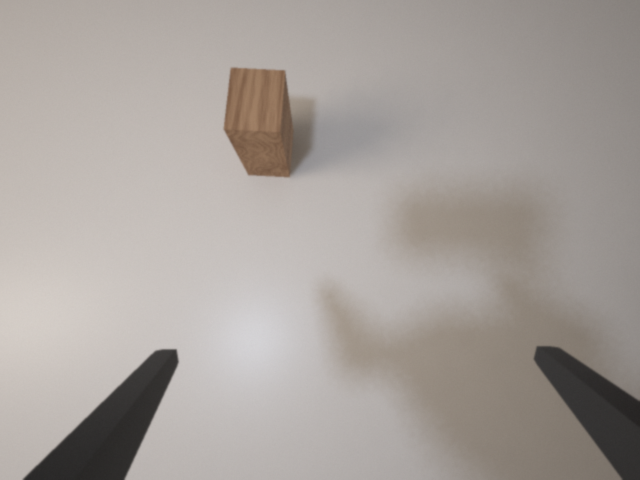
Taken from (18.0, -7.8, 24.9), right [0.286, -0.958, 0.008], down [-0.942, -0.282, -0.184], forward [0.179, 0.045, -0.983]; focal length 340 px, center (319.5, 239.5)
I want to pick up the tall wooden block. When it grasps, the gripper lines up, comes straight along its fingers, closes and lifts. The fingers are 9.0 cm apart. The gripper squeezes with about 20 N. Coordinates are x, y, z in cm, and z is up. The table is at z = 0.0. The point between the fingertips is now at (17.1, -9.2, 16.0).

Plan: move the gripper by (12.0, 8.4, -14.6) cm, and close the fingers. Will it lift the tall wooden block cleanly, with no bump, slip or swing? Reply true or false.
true

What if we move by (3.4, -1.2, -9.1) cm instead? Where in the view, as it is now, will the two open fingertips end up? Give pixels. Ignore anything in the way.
(292, 271) and (461, 270)

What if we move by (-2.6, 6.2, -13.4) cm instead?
(157, 335) and (299, 334)

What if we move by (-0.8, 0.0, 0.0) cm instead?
(165, 388) and (529, 385)

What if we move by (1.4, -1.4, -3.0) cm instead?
(265, 313) and (525, 311)

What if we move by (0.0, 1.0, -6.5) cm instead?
(215, 326) and (419, 325)
